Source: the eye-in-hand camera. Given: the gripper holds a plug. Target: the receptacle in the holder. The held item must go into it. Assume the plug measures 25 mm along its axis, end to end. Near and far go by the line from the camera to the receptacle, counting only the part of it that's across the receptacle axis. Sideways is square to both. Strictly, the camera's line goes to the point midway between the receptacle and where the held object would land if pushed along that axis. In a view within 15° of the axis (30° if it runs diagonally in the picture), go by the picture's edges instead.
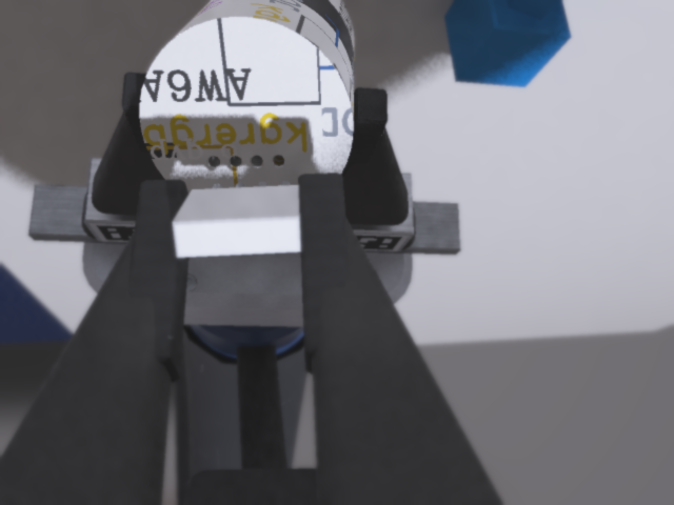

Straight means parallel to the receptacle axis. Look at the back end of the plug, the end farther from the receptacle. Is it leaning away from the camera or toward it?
Toward it

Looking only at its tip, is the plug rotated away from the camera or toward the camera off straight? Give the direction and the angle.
Away from the camera, 11.7°

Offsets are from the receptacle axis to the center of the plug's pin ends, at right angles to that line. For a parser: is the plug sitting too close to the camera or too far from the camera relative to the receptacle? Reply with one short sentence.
It is too far from the camera.

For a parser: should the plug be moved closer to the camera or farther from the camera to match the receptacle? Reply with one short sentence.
It should be moved closer to the camera.

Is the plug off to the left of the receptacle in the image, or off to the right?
It's off to the right.

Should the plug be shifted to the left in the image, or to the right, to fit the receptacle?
It should be shifted to the left.

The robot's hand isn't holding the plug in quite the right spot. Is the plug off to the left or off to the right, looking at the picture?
It's off to the right.
